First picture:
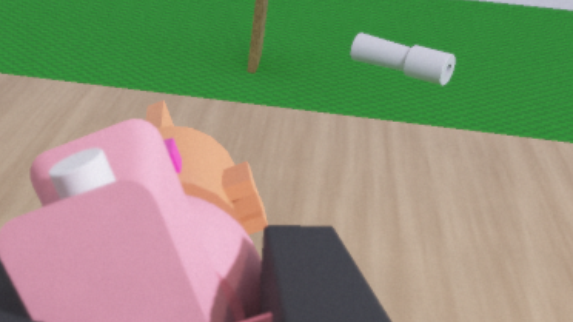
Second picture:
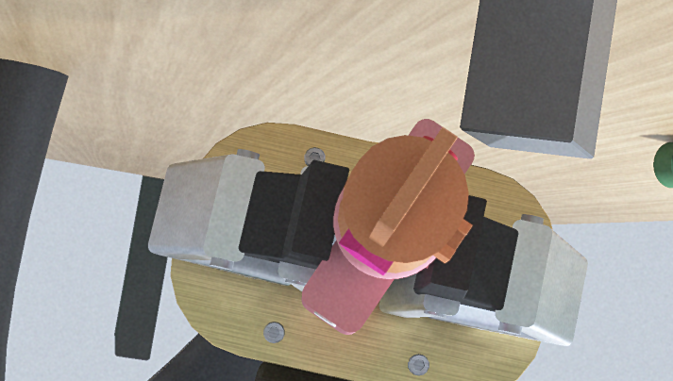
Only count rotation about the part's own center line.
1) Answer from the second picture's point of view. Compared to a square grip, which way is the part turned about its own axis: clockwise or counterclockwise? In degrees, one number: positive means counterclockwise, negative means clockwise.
-22
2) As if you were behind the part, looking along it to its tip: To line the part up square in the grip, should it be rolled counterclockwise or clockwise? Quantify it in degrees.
22 degrees clockwise
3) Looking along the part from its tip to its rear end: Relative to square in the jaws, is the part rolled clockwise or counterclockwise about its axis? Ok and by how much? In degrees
22 degrees clockwise
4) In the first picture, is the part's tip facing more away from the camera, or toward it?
away
